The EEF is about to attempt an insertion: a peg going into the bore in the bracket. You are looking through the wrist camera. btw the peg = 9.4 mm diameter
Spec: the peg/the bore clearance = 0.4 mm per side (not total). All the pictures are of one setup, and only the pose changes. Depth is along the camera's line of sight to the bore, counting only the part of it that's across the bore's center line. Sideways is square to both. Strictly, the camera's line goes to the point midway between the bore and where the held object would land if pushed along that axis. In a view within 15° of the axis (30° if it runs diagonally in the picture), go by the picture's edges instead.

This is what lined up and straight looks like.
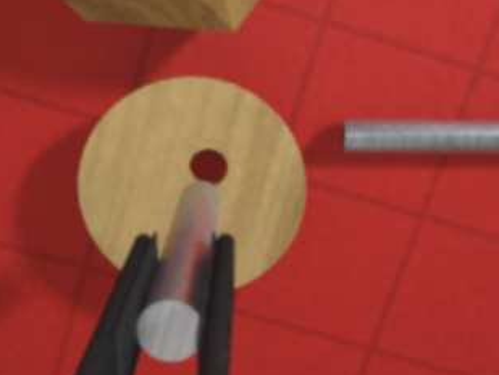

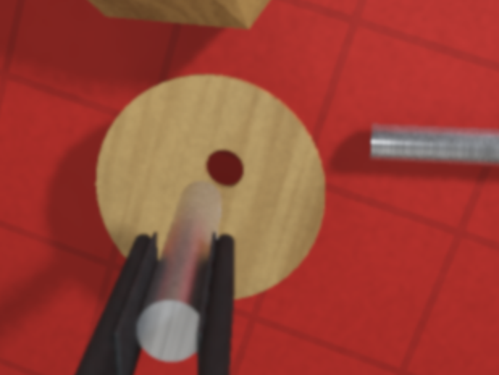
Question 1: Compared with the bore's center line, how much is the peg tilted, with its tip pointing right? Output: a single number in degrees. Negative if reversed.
-9
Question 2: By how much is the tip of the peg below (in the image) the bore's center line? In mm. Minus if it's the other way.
+1.4
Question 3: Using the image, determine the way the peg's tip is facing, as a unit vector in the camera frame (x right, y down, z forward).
[0.00, -0.21, 0.98]

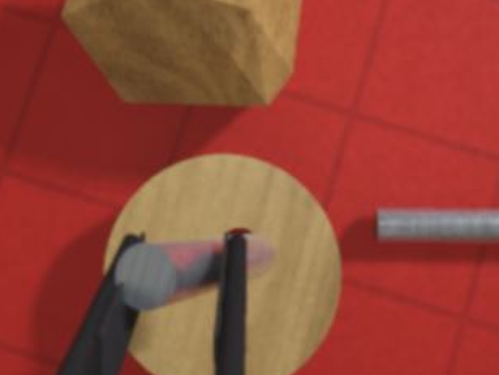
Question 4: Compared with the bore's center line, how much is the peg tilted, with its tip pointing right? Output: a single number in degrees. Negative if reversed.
+16
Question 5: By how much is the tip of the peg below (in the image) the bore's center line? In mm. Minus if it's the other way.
+0.1
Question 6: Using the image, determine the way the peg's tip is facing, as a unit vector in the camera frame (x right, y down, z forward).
[0.28, 0.14, 0.95]

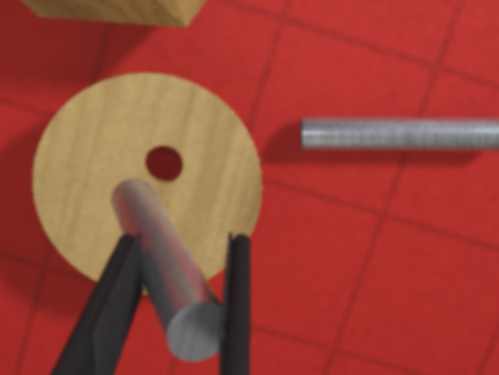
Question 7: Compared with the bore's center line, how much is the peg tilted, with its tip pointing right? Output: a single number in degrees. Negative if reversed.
-19
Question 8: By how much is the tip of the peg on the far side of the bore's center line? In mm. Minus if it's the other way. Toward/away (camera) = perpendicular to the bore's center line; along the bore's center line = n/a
+1.6
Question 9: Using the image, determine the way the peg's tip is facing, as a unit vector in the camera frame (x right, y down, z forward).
[-0.34, -0.24, 0.91]

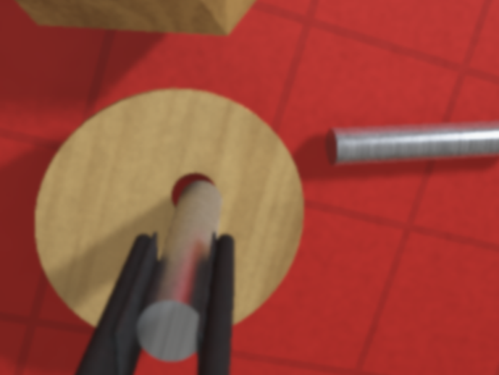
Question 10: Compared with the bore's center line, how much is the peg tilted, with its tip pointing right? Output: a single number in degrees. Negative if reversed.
+11
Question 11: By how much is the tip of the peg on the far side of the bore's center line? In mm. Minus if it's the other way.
+1.6
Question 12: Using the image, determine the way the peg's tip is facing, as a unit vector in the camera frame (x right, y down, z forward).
[0.00, -0.21, 0.98]

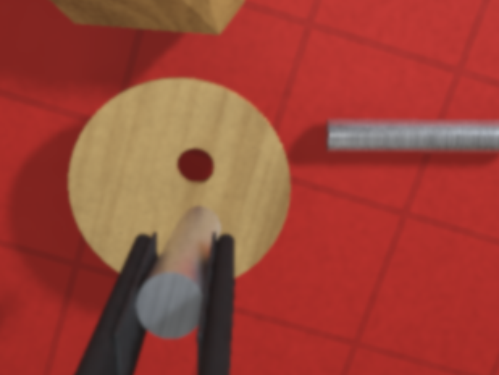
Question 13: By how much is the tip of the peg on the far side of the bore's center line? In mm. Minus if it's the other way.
+3.6
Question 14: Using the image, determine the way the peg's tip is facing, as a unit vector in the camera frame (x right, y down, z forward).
[-0.01, -0.04, 1.00]

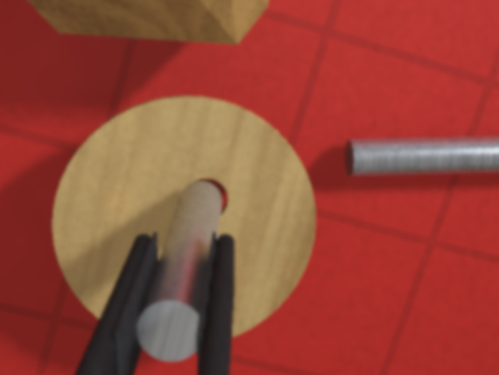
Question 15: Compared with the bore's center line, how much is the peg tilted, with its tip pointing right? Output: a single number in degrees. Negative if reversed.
+6
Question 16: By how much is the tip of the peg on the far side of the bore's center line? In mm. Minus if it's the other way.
-0.9
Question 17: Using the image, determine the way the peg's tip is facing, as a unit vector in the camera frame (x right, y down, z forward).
[0.00, -0.21, 0.98]
